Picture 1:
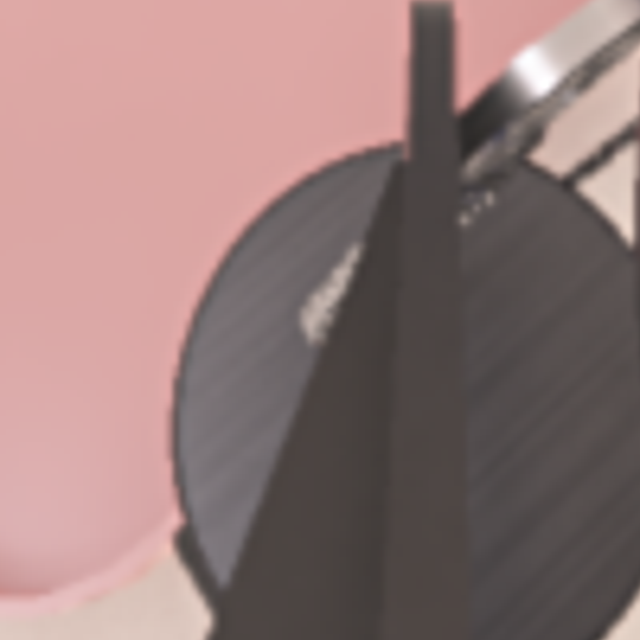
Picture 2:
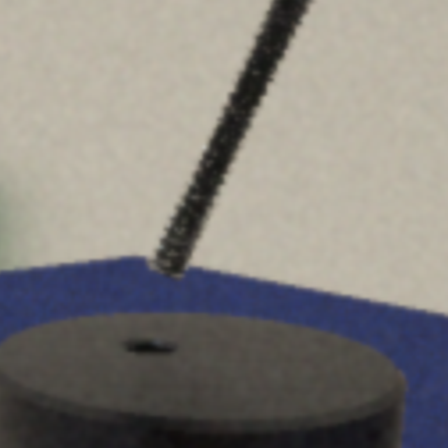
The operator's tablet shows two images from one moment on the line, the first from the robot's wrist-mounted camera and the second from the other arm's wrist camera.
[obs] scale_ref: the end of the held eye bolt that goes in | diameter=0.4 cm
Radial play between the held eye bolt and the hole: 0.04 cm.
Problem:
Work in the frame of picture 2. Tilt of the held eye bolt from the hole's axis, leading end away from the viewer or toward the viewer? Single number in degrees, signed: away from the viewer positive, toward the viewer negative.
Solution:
1
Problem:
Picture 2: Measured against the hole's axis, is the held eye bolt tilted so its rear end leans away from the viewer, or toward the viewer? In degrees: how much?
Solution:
1 deg toward
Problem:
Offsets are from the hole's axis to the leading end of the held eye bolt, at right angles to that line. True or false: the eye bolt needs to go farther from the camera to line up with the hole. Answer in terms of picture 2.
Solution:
False
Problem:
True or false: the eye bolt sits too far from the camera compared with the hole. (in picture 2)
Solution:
True
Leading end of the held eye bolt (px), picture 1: (329, 323)
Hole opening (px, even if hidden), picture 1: (364, 413)
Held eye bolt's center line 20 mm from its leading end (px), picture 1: (427, 215)
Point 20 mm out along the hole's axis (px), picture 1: (361, 394)
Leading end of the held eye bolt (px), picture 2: (164, 272)
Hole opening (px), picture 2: (150, 346)
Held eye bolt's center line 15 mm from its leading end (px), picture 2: (230, 130)
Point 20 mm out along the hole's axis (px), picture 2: (158, 127)
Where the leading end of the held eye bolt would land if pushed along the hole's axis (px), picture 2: (162, 332)
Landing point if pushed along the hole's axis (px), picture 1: (331, 331)
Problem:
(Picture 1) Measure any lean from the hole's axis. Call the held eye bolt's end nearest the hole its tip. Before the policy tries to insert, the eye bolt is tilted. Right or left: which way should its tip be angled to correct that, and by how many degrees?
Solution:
Right, 18 degrees
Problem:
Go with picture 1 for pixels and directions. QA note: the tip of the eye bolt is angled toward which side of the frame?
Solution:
Left
